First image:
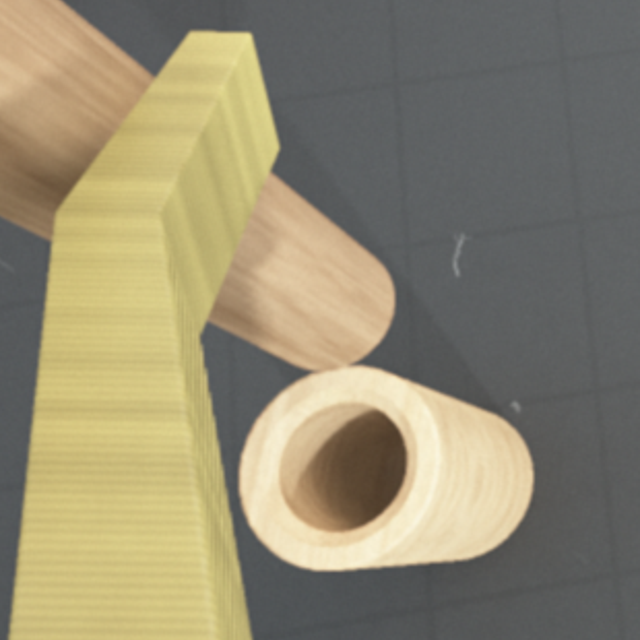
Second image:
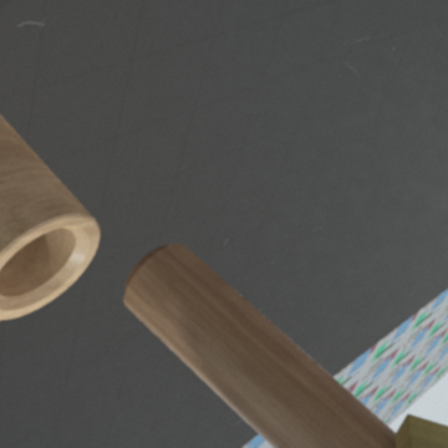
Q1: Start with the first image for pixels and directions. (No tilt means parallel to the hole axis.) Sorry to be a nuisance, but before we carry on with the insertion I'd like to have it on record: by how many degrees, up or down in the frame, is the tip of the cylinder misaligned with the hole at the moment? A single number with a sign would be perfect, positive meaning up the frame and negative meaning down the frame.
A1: -3°

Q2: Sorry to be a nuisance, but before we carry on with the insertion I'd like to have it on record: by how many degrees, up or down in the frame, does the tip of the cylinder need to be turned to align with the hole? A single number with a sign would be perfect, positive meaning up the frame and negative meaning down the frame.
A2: +3°

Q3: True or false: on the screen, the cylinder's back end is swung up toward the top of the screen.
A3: True

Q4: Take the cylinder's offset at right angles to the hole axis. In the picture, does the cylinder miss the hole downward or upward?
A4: It misses upward in the picture.

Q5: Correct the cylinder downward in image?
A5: Yes

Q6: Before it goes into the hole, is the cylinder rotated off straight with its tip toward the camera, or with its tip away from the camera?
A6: It's rotated with its tip toward the camera.

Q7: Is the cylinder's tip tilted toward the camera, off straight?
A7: Yes.
